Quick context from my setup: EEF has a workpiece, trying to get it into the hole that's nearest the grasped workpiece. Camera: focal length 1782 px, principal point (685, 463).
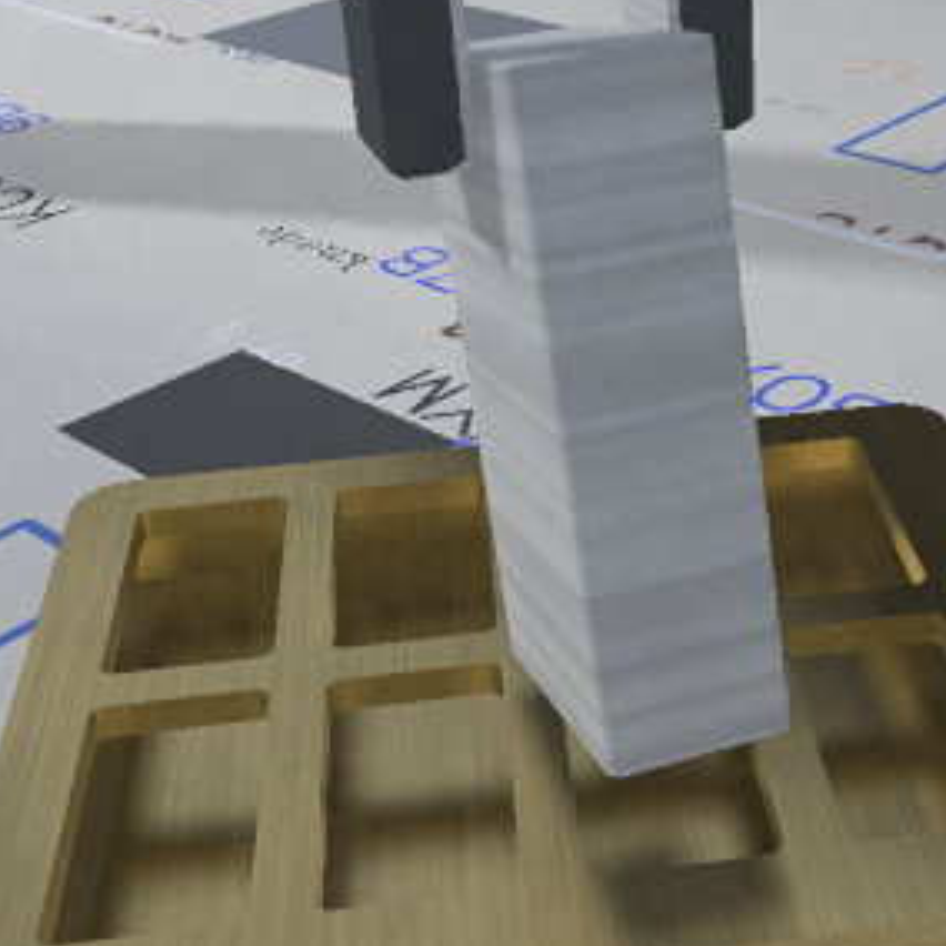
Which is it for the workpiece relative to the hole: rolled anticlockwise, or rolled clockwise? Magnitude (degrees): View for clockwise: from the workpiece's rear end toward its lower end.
anticlockwise, 13 degrees
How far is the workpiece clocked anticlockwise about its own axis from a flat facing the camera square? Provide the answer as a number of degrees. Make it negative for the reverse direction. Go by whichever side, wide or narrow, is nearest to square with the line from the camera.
16
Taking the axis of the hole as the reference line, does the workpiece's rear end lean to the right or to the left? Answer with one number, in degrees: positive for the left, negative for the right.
4
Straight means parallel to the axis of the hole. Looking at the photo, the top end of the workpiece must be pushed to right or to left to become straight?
right
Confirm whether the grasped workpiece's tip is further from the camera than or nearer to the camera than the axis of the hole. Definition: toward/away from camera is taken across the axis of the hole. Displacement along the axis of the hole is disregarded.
further
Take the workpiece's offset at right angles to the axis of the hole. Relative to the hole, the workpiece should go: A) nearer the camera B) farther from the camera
A
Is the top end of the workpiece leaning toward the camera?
No
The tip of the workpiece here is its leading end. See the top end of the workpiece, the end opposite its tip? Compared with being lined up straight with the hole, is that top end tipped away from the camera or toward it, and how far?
Away from the camera, 12 degrees.
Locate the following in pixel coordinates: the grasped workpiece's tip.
(642, 686)
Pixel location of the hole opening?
(661, 745)
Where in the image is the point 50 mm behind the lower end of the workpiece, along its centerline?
(585, 279)
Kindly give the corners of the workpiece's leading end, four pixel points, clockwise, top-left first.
(509, 649), (667, 609), (795, 729), (611, 781)
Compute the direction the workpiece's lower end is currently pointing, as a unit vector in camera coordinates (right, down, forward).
[0.12, 0.95, 0.30]
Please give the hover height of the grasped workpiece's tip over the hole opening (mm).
8.1 mm
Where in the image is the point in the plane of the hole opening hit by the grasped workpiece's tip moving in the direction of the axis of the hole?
(645, 740)
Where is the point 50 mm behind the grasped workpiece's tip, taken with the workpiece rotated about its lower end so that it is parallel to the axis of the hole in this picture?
(619, 305)
